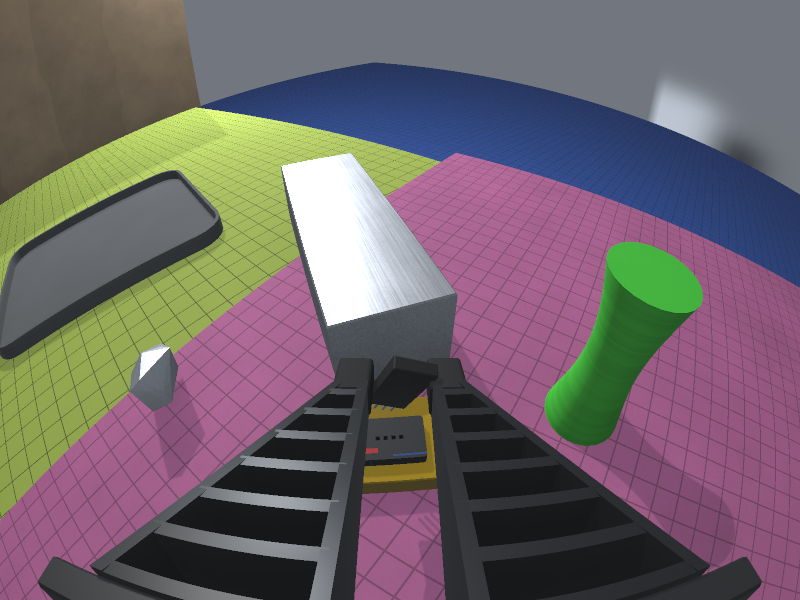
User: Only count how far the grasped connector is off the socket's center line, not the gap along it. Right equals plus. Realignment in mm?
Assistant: 2.7 mm
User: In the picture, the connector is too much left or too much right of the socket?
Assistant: Too much left
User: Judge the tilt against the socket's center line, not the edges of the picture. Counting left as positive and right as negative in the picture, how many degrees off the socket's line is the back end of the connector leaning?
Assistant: -19°
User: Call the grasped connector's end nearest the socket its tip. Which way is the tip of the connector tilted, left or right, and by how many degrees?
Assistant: Left, 19 degrees
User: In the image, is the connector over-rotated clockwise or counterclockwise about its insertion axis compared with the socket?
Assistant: clockwise
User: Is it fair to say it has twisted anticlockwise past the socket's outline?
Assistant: No
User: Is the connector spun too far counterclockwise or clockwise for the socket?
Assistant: Clockwise
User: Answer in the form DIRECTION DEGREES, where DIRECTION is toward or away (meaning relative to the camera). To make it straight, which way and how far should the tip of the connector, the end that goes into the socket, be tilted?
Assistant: toward 14
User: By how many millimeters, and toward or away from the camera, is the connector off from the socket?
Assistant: 2.7 mm away from the camera.
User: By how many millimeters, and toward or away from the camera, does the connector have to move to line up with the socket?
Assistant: 2.7 mm toward the camera.
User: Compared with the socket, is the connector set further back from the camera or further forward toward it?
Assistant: Further back
